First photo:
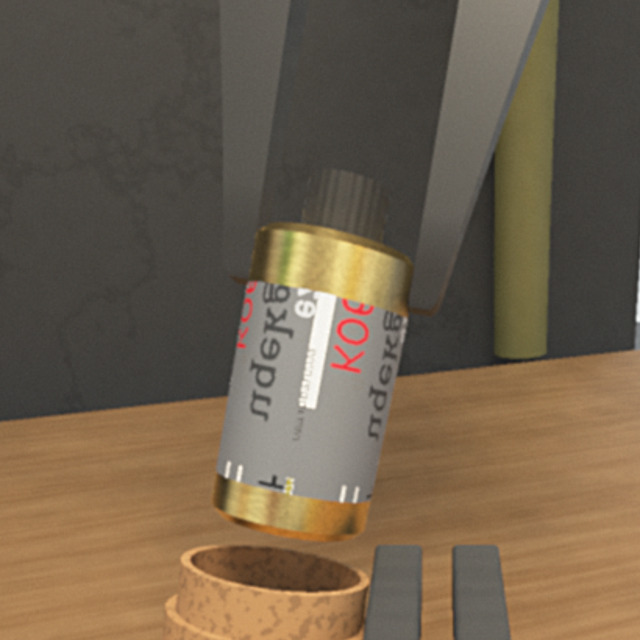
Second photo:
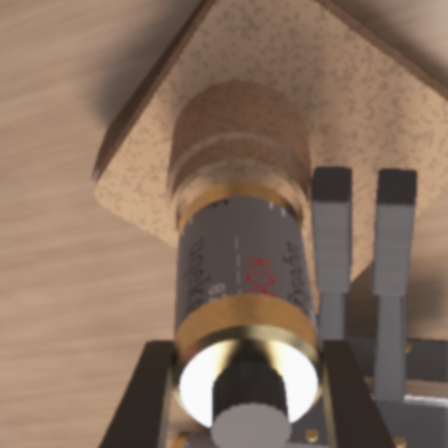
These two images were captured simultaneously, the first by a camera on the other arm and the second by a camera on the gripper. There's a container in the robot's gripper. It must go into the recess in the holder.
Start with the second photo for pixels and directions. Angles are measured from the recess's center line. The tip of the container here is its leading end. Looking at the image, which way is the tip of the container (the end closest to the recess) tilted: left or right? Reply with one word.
left

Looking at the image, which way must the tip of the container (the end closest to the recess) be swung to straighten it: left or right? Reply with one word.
right

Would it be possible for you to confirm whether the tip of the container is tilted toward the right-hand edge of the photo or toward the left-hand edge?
It is tilted toward the left-hand edge.

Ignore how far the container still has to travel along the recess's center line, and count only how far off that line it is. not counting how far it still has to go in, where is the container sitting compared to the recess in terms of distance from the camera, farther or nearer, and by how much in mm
nearer, 3.1 mm

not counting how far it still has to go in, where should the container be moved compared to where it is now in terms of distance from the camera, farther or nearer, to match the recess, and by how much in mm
farther, 3.1 mm
